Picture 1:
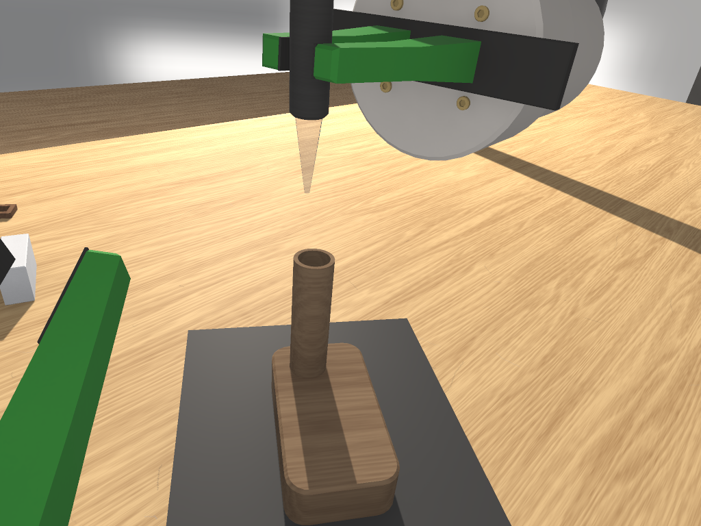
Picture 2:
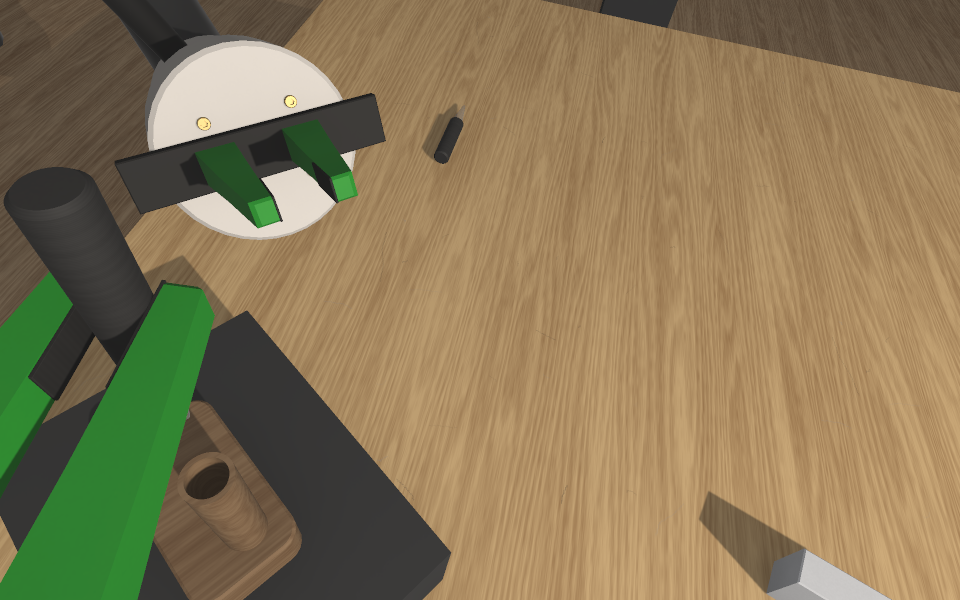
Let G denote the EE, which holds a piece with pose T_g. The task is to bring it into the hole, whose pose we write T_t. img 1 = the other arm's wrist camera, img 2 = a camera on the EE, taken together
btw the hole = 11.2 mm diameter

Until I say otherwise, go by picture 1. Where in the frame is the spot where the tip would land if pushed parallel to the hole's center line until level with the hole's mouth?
x=303, y=264
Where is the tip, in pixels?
x=306, y=192
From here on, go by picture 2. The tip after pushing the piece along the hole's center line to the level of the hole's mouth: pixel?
x=214, y=457
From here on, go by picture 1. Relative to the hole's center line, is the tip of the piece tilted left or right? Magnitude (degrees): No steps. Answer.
Right, 1.1 deg
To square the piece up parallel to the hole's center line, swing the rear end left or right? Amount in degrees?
Right, 1.1 deg
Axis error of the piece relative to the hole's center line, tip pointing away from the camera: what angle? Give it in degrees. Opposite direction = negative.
1.5
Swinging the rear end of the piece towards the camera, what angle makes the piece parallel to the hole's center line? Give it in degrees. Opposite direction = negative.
-1.5
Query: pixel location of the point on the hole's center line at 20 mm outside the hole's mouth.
x=317, y=204
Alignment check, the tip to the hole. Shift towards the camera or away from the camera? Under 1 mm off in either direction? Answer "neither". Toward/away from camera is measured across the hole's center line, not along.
Away
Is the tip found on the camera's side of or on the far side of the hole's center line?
Camera's side
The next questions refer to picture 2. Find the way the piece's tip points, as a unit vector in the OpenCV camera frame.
[-0.12, 0.62, 0.77]
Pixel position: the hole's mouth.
x=206, y=477
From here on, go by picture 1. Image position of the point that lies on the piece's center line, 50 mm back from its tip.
x=311, y=12
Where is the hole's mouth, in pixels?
x=314, y=258
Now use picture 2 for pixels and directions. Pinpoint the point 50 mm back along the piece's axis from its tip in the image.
x=100, y=275
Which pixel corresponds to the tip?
x=186, y=416
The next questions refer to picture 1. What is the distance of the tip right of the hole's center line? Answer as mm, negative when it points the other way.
-3.5
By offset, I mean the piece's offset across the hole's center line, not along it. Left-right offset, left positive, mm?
3.5 mm
